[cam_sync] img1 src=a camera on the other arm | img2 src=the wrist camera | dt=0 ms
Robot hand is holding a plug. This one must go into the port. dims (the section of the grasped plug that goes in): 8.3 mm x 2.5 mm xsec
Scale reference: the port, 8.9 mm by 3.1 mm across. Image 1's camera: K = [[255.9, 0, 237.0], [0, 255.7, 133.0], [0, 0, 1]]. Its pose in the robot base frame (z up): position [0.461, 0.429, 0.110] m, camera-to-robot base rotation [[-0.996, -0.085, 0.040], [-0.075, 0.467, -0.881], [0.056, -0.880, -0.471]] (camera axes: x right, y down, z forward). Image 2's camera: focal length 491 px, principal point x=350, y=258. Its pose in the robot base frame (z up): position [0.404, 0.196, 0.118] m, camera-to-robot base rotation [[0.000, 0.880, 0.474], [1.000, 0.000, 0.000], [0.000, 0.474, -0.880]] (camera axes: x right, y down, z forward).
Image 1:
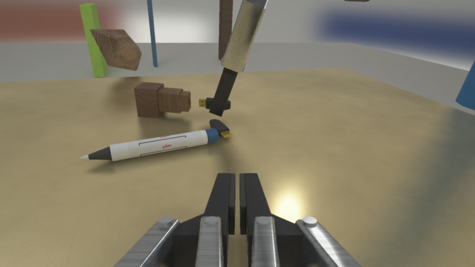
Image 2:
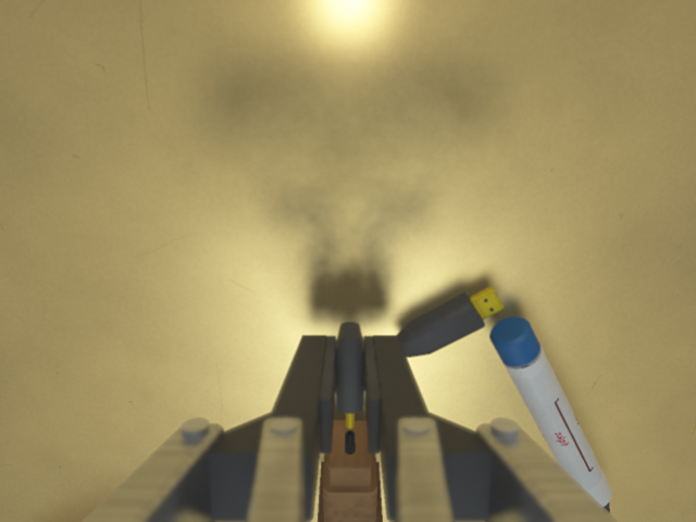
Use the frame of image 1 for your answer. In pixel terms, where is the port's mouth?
x=189, y=101
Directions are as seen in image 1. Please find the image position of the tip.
x=199, y=102
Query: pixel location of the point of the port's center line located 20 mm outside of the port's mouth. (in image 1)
x=209, y=103
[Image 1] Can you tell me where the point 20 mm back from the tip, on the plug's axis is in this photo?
x=219, y=104
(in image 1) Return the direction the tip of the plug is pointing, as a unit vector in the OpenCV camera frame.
[-1.00, -0.08, 0.04]
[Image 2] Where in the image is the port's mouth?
x=350, y=442
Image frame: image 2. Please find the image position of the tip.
x=350, y=418
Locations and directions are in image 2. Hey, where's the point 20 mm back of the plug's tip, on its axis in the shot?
x=350, y=363
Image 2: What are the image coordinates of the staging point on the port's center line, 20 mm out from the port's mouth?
x=350, y=391
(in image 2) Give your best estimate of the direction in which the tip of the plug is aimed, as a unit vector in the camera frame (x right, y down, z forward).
[0.00, 0.88, 0.47]
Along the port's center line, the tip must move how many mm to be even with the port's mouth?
10 mm
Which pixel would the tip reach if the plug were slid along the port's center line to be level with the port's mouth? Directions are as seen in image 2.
x=350, y=441
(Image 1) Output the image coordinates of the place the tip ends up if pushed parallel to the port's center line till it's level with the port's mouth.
x=189, y=101
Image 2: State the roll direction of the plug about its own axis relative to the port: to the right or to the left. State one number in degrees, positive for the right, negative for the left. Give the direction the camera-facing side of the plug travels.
0
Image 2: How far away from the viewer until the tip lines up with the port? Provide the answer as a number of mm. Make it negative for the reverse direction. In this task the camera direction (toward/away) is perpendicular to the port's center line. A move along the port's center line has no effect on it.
0
